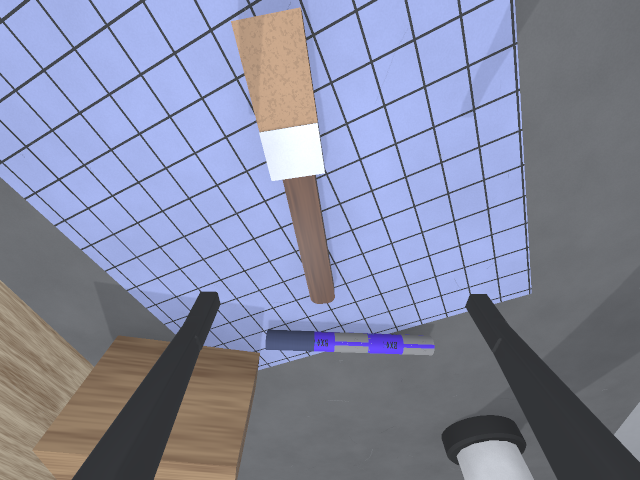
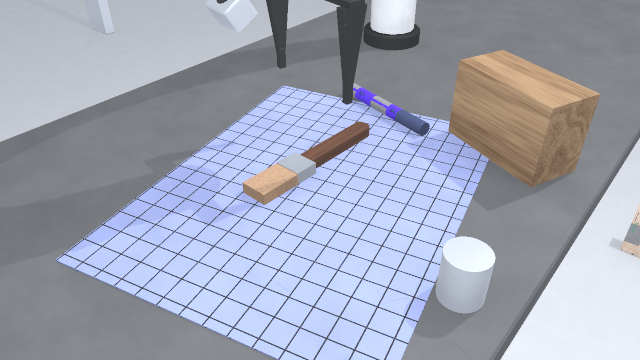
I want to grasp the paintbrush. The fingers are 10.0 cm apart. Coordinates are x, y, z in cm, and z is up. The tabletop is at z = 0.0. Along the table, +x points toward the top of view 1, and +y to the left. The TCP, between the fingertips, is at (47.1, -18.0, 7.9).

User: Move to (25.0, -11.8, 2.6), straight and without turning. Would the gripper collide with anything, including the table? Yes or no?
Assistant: Yes

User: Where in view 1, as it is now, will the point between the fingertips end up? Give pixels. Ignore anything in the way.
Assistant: (267, 423)

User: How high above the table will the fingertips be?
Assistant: 2.6 cm
